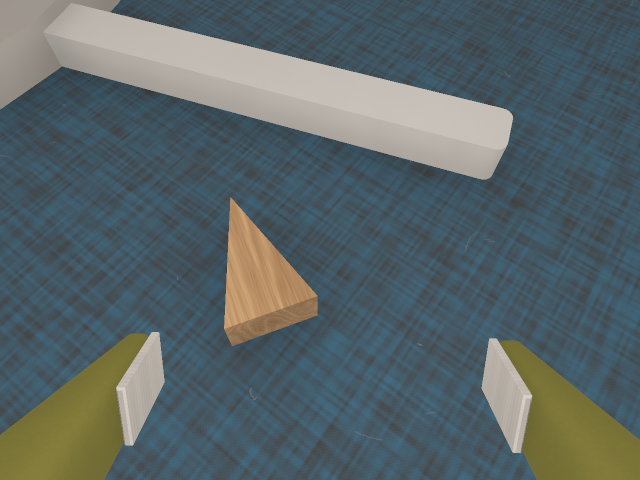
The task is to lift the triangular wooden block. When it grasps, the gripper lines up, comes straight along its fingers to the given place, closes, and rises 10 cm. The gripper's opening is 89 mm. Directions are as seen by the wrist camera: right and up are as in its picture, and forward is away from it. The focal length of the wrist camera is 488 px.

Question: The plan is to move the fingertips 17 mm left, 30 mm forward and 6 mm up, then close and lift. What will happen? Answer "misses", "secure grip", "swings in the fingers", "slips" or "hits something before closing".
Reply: misses

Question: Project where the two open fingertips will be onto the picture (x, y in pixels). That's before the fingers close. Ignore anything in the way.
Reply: [140, 317] and [403, 322]

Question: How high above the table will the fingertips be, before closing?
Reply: 33 mm
